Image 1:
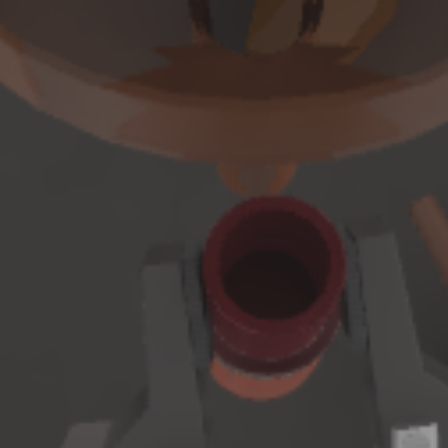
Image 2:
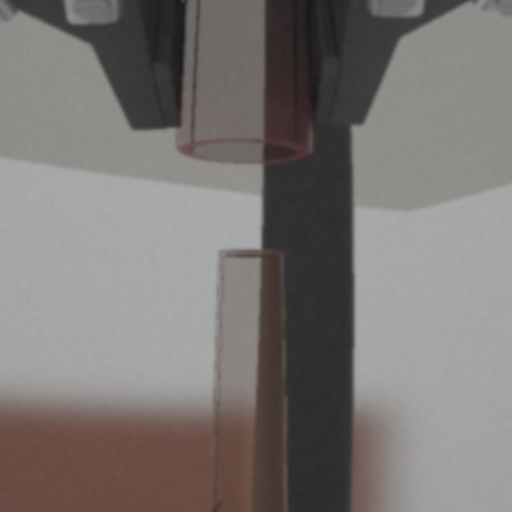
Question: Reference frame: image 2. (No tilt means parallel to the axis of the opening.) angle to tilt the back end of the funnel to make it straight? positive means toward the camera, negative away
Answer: +5°
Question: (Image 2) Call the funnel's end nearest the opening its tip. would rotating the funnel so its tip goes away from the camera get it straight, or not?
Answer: yes
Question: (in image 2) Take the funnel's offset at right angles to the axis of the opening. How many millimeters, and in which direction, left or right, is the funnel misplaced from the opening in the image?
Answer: 1.4 mm, right
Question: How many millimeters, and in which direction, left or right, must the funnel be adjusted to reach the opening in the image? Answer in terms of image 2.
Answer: 1.4 mm, left
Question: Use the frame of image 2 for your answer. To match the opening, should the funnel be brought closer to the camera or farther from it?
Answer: Closer
